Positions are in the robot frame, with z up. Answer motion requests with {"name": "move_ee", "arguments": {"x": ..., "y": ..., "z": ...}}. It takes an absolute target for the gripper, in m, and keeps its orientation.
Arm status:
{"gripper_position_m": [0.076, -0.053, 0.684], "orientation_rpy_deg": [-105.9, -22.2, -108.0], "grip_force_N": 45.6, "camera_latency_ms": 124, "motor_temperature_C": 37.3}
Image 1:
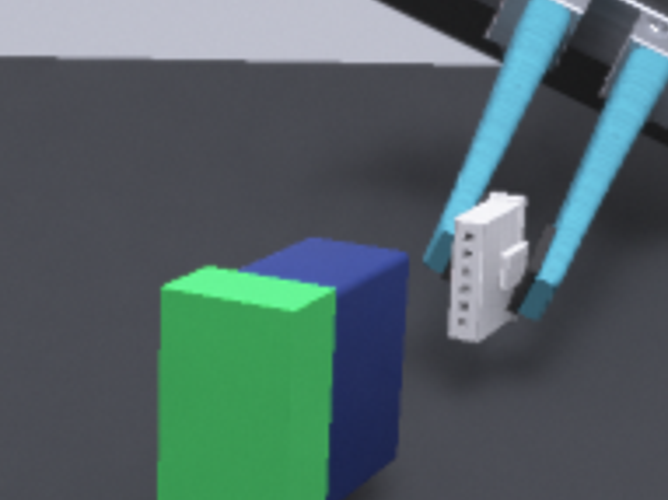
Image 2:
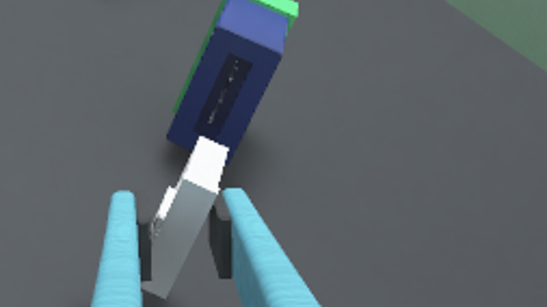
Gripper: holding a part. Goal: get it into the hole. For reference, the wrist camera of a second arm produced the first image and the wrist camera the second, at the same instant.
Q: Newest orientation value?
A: [-105.9, -22.2, -108.0]
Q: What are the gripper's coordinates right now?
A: [0.076, -0.053, 0.684]
